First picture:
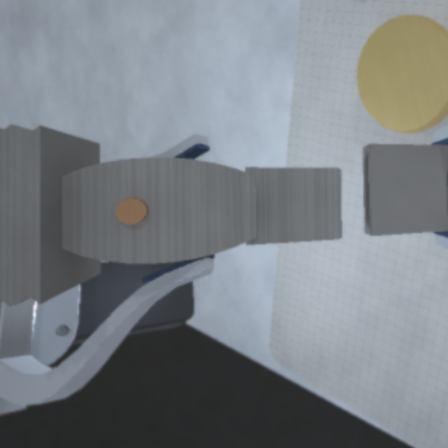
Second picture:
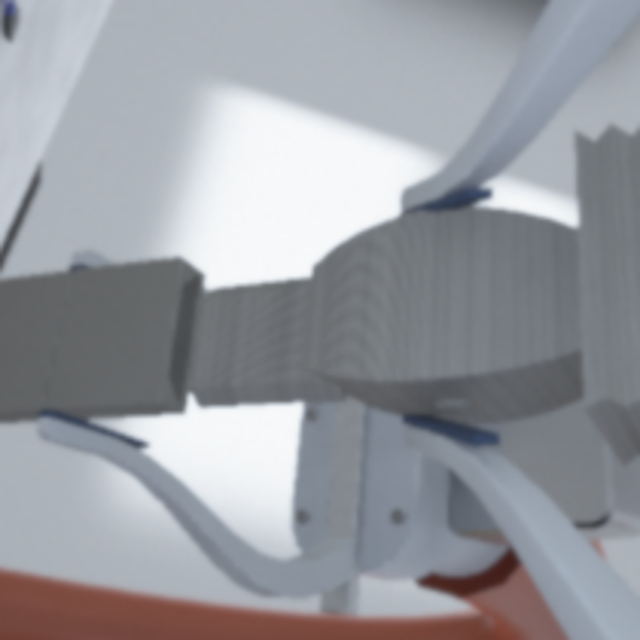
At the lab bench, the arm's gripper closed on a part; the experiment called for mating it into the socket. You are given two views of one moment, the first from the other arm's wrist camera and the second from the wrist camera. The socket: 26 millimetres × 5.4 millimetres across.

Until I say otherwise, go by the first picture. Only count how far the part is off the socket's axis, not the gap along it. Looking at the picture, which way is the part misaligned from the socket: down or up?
Down
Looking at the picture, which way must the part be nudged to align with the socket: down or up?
Up
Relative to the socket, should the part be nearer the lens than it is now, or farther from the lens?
Nearer
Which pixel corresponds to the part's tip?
[340, 203]
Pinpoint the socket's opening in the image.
[366, 189]
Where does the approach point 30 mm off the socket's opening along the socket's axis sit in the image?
[270, 192]
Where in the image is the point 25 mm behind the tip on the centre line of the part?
[261, 205]
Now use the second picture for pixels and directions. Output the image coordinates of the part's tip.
[199, 344]
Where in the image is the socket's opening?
[185, 334]
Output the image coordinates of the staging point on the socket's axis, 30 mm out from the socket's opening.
[324, 322]
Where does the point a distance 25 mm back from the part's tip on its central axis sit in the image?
[322, 333]
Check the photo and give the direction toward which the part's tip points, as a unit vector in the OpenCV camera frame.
[-0.92, 0.09, 0.38]
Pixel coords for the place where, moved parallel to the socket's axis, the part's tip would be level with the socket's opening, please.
[165, 346]
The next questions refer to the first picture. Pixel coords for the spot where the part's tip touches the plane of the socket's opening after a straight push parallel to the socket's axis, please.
[362, 202]
